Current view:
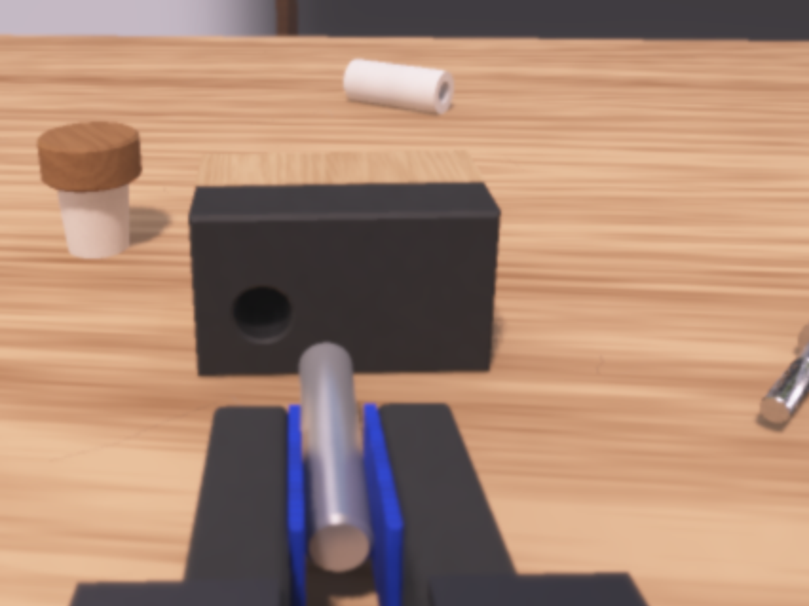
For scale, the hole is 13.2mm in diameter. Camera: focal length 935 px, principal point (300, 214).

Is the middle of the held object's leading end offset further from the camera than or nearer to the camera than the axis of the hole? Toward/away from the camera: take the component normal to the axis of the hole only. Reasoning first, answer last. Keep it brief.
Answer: Tip at (325, 364), hole at (262, 314)
Gap along the axis ≈ 19.3 mm
Pushed straight in, it lands at (322, 320)
Its miss has a component of 6.4 px further from the camera
Scale that way ≈ 3.97 px/mm
Offset = 6.4 / 3.97 = 1.6 mm
Answer: further

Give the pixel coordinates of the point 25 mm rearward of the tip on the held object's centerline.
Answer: (330, 434)

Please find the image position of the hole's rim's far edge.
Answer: (263, 340)

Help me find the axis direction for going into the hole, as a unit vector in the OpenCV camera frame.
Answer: [-0.01, -0.36, 0.93]

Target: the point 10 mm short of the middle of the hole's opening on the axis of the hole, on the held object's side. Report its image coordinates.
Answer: (261, 336)

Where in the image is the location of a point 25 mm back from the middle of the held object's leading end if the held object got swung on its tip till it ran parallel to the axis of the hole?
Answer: (330, 434)

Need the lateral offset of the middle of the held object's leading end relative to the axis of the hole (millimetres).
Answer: 13.4
